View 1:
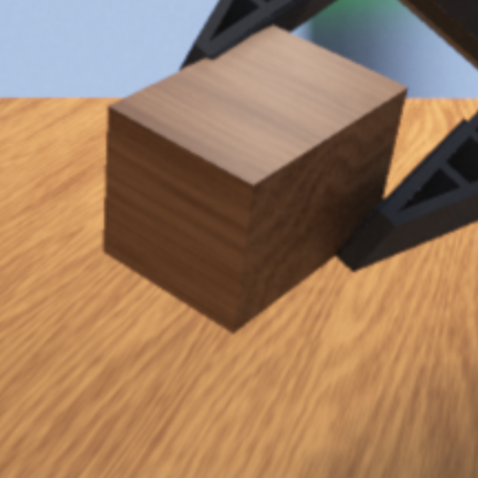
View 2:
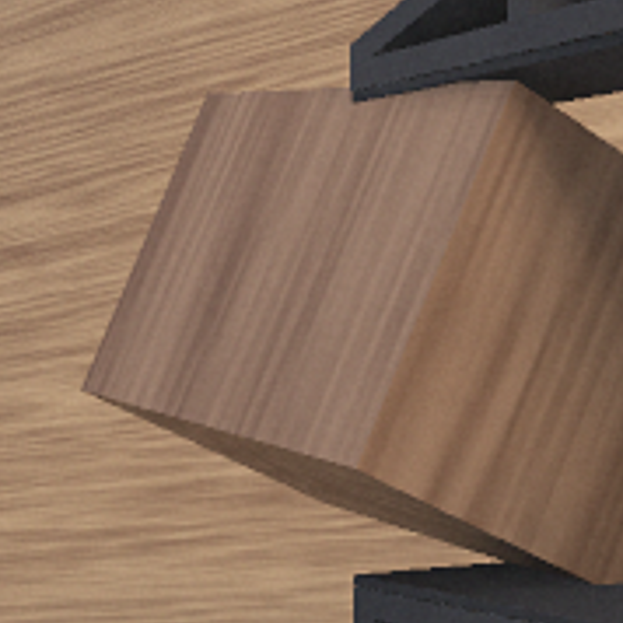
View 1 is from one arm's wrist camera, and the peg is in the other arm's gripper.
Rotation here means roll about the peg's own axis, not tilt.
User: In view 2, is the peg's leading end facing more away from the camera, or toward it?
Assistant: Away
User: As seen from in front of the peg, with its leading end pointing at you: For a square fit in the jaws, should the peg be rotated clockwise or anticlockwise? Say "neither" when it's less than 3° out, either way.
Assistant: Clockwise
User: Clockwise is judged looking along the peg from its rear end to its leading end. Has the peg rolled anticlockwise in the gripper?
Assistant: No
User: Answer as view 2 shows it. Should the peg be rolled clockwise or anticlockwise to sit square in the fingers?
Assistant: Anticlockwise
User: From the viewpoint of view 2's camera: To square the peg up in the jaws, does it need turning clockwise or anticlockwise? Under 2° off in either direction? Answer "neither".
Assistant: Anticlockwise
